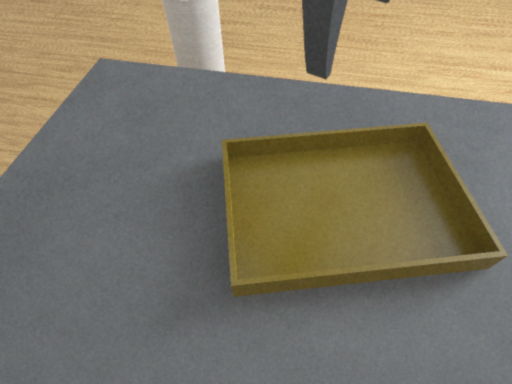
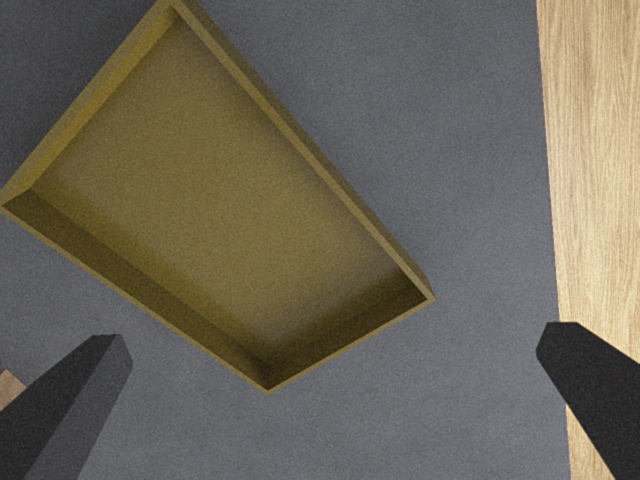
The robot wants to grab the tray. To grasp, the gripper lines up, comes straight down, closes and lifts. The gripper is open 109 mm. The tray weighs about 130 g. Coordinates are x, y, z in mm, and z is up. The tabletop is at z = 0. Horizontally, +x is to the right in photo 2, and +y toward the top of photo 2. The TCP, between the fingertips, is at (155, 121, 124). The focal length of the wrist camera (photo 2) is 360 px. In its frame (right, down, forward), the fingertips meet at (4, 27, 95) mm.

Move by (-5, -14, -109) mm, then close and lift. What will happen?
It's held firmly, and lifts cleanly.

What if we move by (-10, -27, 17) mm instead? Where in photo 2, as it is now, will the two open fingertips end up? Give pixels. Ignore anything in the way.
(89, 471) and (506, 459)

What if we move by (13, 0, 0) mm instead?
(176, 347) and (589, 336)

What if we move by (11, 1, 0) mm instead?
(170, 346) and (584, 334)

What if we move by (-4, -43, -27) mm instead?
(177, 371) and (457, 363)
